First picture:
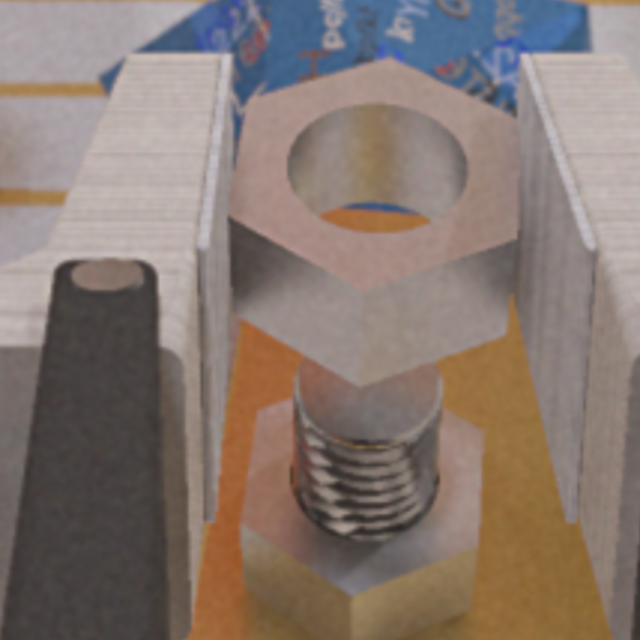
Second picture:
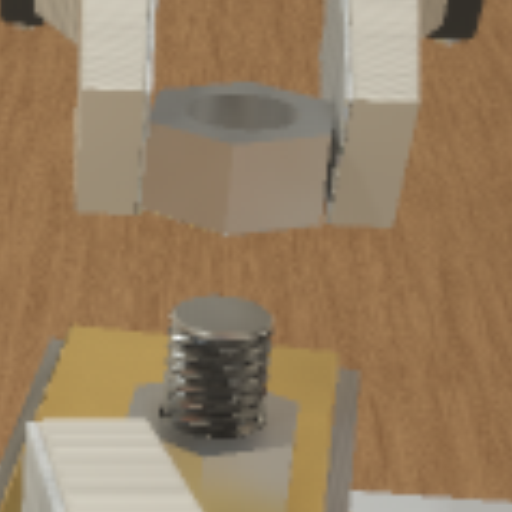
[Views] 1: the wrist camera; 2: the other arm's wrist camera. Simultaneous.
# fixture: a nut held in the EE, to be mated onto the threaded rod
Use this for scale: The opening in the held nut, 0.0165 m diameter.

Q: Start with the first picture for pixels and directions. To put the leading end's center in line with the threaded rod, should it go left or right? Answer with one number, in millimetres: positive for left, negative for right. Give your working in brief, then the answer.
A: Leading end at (373,265), threaded rod at (368,382)
Gap along the axis ≈ 18.4 mm
Pushed straight on, it lands at (368,381)
Its miss has a component of 0.0 px left
Scale that way ≈ 9.67 px/mm
Offset = 0.0 / 9.67 = 0.0 mm
Answer: 0.0
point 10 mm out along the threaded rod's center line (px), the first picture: (371,320)
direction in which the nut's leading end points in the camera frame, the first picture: [0.00, 0.73, 0.68]
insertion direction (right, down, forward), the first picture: [0.00, 0.73, 0.69]
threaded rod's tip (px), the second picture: (222,314)
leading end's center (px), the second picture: (233,200)
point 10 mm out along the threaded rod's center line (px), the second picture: (228,253)
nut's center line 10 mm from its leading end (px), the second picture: (240,135)
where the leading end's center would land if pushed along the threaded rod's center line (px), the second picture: (222,314)
